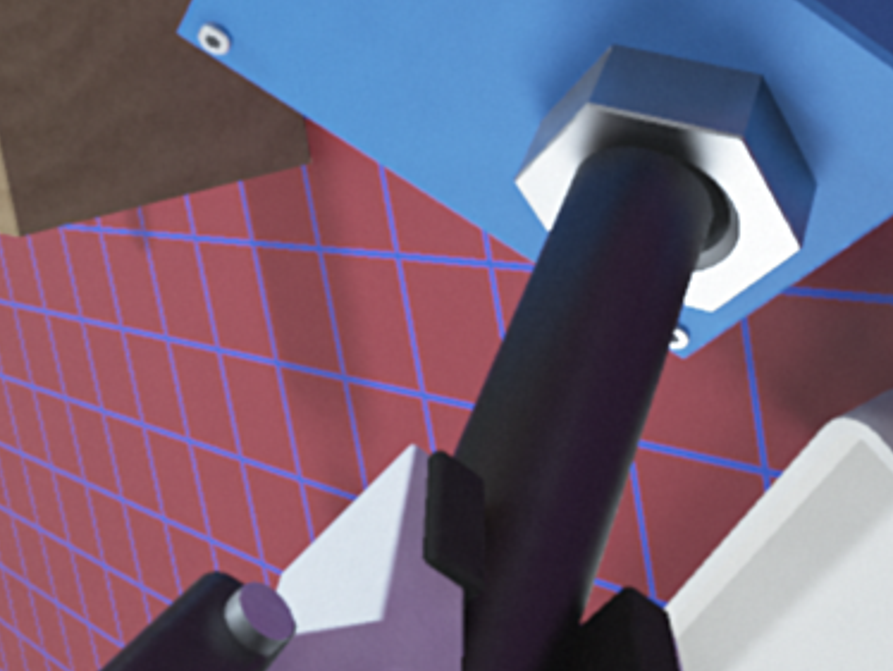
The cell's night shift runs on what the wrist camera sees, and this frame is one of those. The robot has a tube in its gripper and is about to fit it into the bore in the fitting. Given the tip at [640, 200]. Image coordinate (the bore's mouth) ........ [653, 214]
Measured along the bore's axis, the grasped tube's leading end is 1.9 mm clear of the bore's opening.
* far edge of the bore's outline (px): [637, 259]
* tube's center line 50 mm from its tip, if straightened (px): [518, 538]

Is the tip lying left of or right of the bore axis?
left
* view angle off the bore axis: 48.0 degrees
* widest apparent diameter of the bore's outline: 151 px
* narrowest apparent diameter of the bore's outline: 100 px
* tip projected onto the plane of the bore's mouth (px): [644, 190]
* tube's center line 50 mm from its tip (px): [514, 536]
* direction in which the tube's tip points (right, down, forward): [0.33, -0.69, 0.64]

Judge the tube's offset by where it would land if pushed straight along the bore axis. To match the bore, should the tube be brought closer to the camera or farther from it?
Farther
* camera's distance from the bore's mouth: 17.5 cm

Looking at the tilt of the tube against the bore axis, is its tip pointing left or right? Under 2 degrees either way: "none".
none
